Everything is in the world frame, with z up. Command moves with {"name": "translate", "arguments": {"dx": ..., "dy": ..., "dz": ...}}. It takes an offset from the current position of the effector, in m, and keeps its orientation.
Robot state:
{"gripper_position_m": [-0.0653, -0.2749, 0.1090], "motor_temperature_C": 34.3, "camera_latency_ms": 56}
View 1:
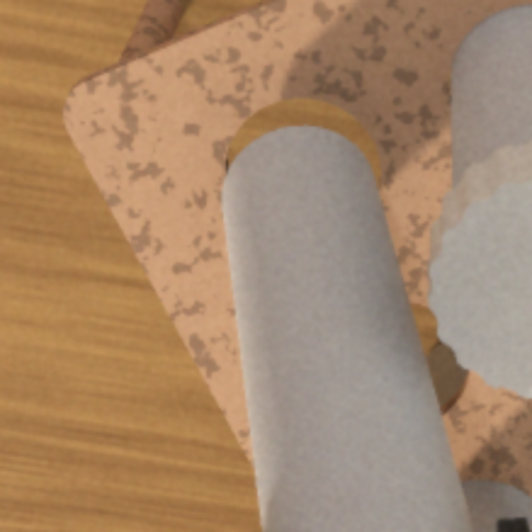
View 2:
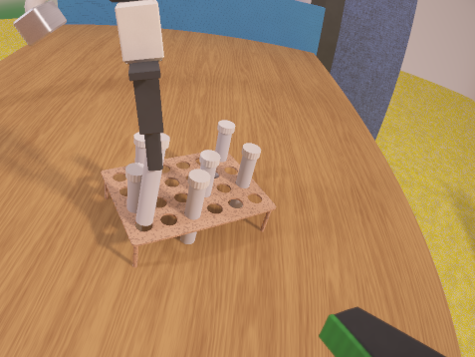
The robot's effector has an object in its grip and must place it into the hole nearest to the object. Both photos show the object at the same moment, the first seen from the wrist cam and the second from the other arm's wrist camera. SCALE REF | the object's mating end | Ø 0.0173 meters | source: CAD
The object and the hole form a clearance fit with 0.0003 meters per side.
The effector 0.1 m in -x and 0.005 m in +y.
{"name": "translate", "arguments": {"dx": -0.1000, "dy": 0.0050, "dz": 0.0000}}
